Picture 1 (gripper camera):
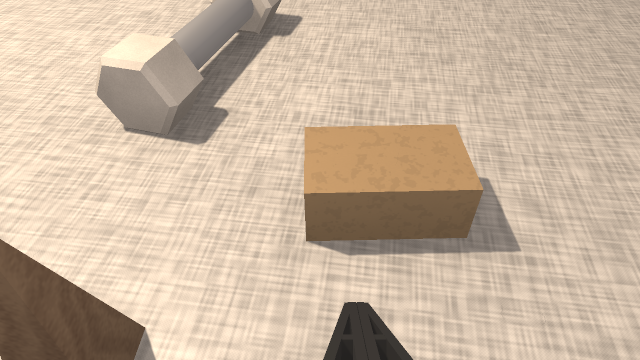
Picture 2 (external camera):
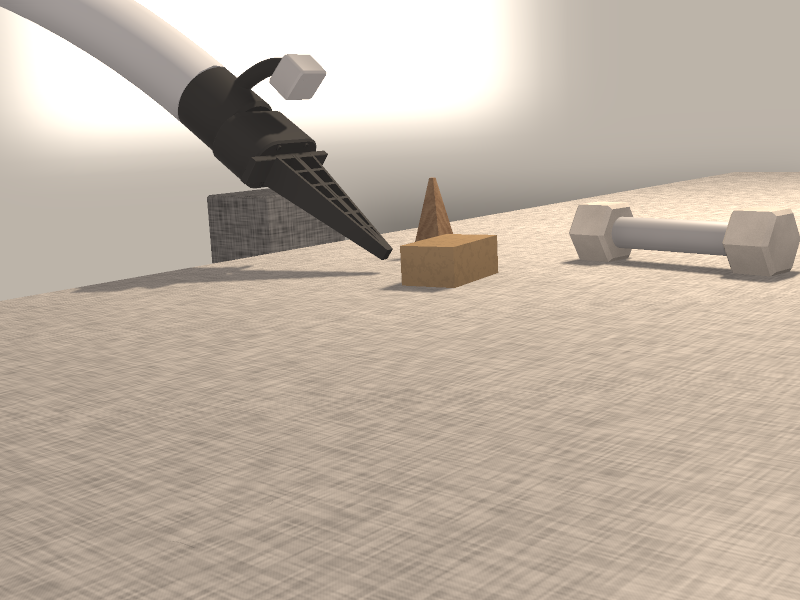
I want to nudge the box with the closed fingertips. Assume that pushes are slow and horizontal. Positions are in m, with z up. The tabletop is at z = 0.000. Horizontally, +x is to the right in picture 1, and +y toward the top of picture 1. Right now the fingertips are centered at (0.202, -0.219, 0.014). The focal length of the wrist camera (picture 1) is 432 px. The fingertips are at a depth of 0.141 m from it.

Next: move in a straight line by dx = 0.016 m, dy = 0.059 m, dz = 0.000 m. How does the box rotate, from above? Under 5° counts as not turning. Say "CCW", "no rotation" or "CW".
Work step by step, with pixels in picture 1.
The push goes from (356, 316) to (385, 191).
In picture 1, it goes mostly up.
The center of mass is at (383, 180).
The push's line passes through the center of mass.
Pushing up, through the center of mass, slides it with almost no turn.
Answer: no rotation
